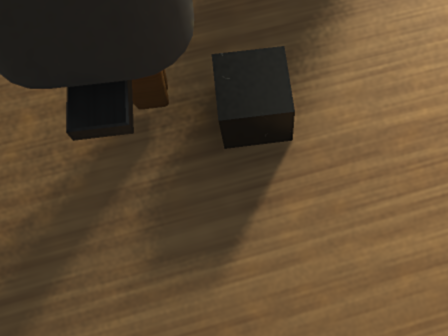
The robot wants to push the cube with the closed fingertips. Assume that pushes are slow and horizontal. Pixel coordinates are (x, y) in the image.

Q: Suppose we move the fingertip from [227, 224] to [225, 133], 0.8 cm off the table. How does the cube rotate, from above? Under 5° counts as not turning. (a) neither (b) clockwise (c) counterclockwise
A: b
